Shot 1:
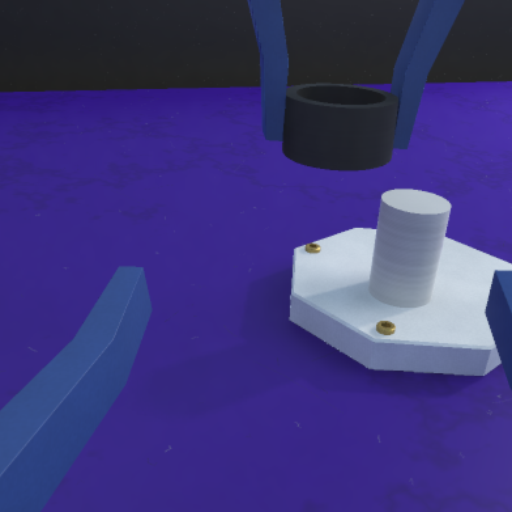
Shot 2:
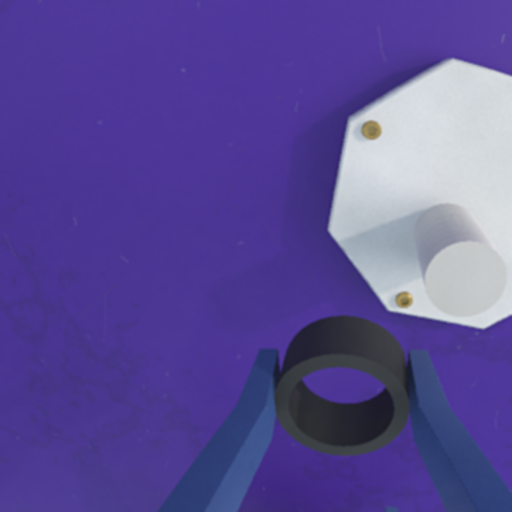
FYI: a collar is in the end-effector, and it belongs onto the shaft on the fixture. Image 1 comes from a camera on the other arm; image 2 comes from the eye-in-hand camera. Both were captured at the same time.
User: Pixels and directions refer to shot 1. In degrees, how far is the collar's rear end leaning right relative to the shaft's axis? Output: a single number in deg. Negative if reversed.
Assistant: -2
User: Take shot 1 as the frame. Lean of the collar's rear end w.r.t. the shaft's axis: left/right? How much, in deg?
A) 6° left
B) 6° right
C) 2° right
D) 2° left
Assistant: D
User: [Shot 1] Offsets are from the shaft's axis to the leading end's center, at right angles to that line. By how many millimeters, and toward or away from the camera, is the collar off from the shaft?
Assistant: 26.5 mm toward the camera.
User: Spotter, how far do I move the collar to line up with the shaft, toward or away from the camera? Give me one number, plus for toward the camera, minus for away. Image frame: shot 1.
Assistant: -26.5 mm
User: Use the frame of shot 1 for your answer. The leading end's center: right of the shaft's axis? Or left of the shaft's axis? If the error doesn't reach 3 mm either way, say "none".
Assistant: Left
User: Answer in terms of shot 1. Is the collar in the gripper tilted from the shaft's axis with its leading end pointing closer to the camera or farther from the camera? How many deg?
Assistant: Farther, 1°
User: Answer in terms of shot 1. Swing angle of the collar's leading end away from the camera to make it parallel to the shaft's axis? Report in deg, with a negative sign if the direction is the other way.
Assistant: -1
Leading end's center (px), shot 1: (337, 153)
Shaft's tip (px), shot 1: (416, 201)
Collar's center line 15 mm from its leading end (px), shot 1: (340, 100)
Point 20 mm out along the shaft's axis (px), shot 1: (426, 143)
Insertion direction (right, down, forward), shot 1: [-0.09, 0.86, 0.51]
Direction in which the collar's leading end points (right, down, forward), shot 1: [-0.06, 0.85, 0.52]
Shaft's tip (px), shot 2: (466, 280)
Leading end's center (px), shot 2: (345, 367)
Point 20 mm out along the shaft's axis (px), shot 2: (481, 316)
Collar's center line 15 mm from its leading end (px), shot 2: (341, 405)
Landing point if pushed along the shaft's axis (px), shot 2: (347, 326)
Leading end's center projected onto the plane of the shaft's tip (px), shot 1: (330, 218)
